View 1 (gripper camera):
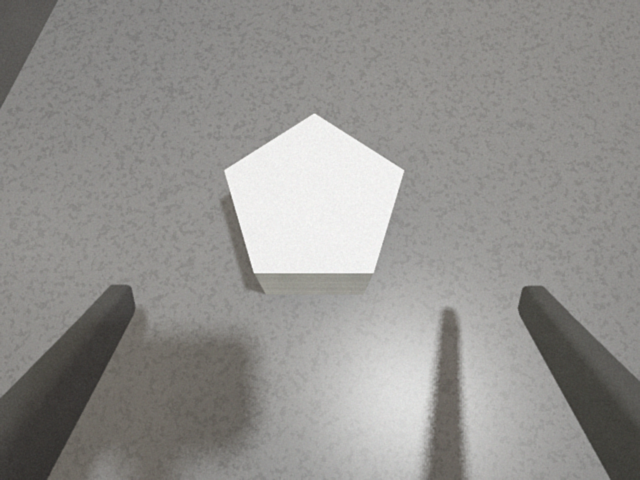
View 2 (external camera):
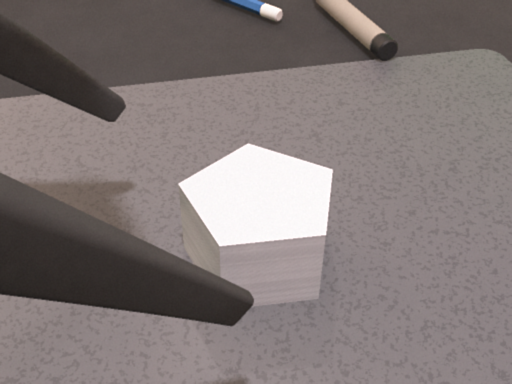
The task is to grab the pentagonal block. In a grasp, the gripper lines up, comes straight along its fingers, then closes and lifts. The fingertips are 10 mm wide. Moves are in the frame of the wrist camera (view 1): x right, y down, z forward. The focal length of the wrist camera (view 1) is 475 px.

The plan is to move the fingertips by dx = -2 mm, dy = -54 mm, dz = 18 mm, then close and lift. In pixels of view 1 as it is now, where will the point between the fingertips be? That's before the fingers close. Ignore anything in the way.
[319, 117]

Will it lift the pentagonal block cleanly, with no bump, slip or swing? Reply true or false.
false
